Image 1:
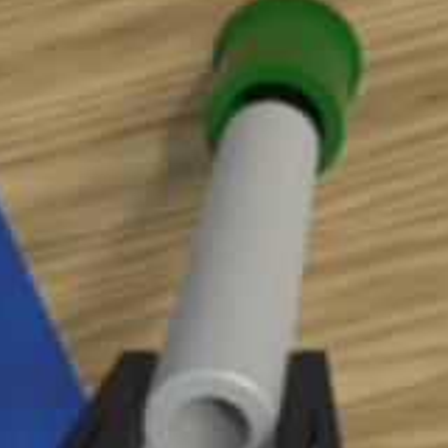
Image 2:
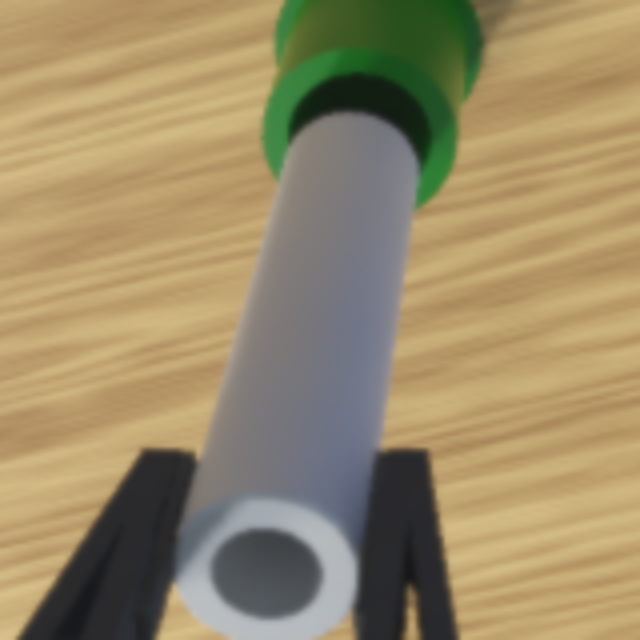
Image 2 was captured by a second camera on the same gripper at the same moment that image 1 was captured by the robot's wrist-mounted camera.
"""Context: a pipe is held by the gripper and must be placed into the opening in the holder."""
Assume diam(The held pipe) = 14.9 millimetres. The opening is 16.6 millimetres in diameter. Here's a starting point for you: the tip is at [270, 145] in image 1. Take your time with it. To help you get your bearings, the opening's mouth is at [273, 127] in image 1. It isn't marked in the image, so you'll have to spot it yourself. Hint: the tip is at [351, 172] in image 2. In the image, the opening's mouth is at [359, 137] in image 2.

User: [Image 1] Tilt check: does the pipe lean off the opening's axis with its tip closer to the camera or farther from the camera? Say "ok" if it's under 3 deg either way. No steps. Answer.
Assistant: ok

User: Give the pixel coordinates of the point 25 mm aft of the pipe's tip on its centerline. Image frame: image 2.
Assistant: [324, 302]

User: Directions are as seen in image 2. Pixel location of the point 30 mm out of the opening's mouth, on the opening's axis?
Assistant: [328, 285]

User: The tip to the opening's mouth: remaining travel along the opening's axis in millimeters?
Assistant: 7 mm

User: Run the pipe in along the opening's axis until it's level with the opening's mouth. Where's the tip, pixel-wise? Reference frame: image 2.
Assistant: [357, 142]

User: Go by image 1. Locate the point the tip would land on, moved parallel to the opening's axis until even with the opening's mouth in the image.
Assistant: [274, 124]

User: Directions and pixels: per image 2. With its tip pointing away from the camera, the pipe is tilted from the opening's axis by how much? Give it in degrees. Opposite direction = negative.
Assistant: 0
